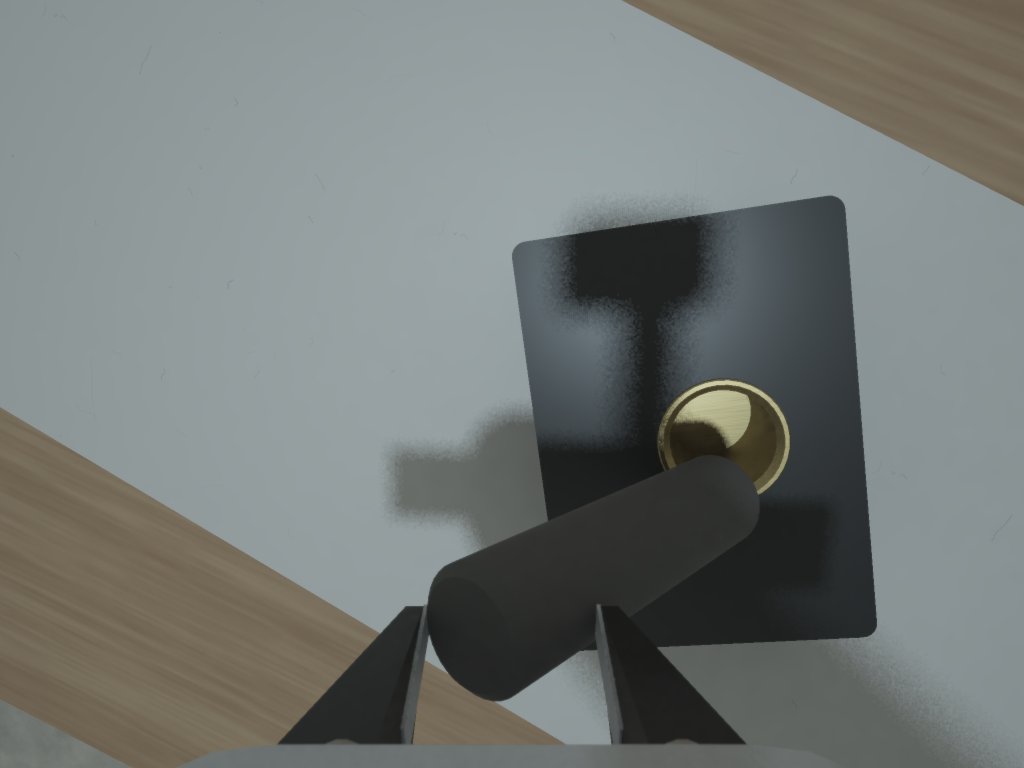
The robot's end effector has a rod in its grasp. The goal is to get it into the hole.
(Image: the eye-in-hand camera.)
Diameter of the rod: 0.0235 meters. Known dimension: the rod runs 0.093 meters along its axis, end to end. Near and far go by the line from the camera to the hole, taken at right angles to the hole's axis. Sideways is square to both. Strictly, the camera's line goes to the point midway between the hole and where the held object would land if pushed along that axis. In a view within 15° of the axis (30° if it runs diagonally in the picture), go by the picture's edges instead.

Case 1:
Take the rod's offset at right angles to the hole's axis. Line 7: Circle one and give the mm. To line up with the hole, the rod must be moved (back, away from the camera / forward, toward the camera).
Forward, toward the camera, 11 mm
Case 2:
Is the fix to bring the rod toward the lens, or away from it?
Toward the lens, 11 mm.
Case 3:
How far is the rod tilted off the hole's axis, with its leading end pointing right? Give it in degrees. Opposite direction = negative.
28.3
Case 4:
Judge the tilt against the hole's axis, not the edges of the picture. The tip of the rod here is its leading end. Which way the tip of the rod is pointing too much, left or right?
It points too much to the right.
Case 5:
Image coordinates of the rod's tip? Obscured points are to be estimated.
(718, 498)
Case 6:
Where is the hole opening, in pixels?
(723, 443)
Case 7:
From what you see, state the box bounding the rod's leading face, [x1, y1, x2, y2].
[684, 461, 755, 534]
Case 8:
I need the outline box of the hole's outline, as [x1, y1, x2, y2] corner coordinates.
[670, 391, 778, 493]
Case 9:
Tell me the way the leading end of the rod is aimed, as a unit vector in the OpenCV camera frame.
[0.65, -0.12, 0.75]
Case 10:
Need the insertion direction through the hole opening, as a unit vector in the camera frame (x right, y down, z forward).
[0.16, -0.15, 0.98]
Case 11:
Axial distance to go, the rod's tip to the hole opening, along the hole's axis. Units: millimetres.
Unclear when looking along the axis: about 0 to 21 mm. A look from the side would help.
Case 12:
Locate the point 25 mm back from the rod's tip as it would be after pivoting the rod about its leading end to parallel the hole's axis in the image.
(731, 531)
